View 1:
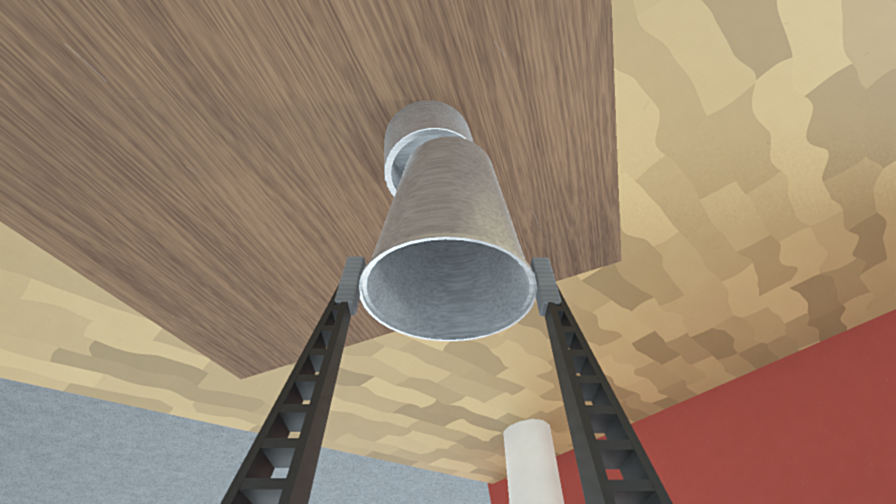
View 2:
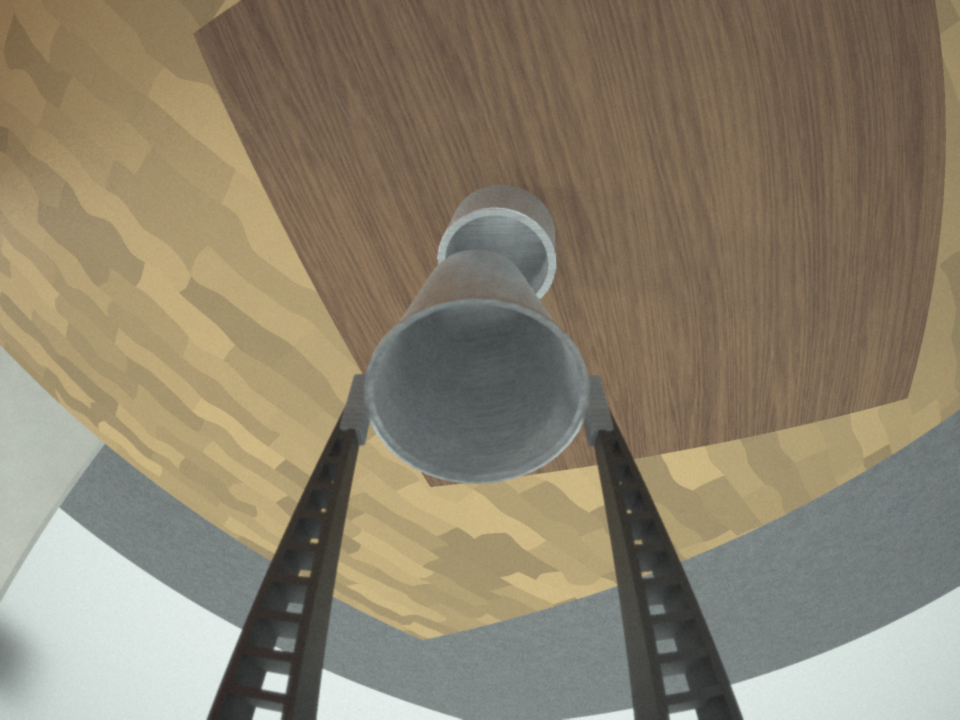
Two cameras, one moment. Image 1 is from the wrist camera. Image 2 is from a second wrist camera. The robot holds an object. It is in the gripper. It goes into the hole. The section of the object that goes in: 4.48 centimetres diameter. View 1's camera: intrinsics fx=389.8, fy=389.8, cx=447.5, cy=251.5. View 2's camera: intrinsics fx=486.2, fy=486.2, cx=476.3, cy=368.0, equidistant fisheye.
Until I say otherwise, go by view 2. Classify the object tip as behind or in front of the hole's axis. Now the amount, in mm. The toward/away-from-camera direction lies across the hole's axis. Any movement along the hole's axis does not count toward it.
Behind, 10 mm
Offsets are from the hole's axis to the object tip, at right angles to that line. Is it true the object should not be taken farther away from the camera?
Yes
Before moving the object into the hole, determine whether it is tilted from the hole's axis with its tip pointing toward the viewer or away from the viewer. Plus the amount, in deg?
Away, 7°
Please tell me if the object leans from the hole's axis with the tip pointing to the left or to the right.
Left
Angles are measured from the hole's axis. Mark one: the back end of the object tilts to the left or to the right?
right
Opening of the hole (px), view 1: (433, 173)
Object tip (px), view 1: (449, 174)
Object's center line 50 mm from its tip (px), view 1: (448, 246)
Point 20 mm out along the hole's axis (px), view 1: (436, 194)
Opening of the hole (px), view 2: (496, 264)
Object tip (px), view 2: (476, 298)
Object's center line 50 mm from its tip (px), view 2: (476, 358)
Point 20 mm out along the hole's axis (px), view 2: (491, 284)
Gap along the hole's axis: 17 mm
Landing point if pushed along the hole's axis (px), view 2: (480, 281)
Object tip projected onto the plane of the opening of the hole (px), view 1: (445, 158)
